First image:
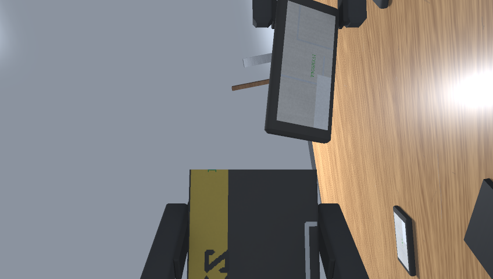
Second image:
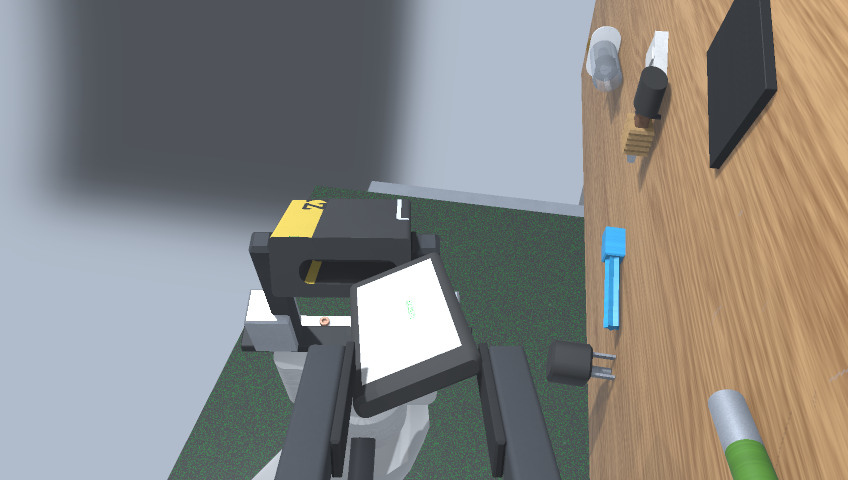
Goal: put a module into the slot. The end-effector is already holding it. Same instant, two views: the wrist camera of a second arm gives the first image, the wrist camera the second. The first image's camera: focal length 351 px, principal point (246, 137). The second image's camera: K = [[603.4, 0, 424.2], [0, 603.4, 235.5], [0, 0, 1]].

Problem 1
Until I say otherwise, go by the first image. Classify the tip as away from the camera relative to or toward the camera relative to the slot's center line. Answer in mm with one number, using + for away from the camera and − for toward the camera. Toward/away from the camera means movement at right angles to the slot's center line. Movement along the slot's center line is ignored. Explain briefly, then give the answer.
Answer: The first image: tip at (298, 138), slot at (259, 170)
The second image: tip at (395, 275), slot at (348, 272)
Let g be the gap along the axis, d the offset away from the first image's camera, and s the offset to the right in the first image
s ≈ 16.0 mm
In the first image it looks 13.7 mm out along the axis: 1.0 g - 0.05 d = 13.7
In the second image it looks -2.4 mm out along the axis: 0.43 g - 0.9 d - 0.12 s = -2.4
Solving: g = 14.1 mm, d = 7.3 mm
Answer: 7.3
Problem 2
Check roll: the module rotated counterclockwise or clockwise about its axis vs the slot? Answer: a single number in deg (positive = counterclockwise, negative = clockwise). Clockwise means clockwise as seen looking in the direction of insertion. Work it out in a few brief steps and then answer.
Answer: Across its tip, its midline runs from (267, 132) to (326, 143)
Matched to the slot, that would run from (264, 134) to (331, 141)
So it's rolled about 22° counterclockwise
Answer: 22
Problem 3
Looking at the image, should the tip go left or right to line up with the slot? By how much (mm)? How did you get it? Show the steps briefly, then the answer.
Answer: Tip at (298, 138), slot at (259, 170)
Gap along the axis ≈ 14.0 mm
Pushed straight in, it lands at (298, 171)
Its miss has a component of 39.4 px right
Scale that way ≈ 2.47 px/mm
Offset = 39.4 / 2.47 = 16.0 mm
Answer: left, 16.0 mm
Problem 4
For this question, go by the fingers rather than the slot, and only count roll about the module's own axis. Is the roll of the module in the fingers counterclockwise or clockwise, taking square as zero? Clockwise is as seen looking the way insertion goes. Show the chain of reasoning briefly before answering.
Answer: Across its tip, its midline runs from (267, 132) to (326, 143)
Square in the fingers, that would run from (264, 134) to (331, 141)
So it's rolled about 22° counterclockwise
Answer: counterclockwise
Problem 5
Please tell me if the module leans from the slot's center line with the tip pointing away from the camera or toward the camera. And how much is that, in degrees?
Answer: toward, 2°
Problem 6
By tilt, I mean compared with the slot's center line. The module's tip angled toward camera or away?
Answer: toward
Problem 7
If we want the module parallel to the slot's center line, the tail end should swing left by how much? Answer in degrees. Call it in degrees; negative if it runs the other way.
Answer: 6
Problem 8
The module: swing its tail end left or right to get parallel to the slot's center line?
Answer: left
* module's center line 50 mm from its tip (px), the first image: (307, 27)
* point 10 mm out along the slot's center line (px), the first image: (259, 145)
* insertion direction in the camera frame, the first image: [0.00, 0.99, -0.15]
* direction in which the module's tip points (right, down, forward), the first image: [-0.11, 0.98, -0.17]
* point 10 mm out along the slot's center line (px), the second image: (345, 284)
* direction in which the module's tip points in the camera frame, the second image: [-0.13, -0.34, 0.93]
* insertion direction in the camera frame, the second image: [-0.02, -0.36, 0.93]
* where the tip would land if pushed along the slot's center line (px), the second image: (396, 257)
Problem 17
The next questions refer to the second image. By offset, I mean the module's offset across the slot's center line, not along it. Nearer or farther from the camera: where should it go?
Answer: farther
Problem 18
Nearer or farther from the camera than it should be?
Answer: nearer
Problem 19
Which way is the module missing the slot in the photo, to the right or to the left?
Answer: It's missing it to the right.
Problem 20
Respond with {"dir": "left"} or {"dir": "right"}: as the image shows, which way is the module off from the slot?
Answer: {"dir": "right"}
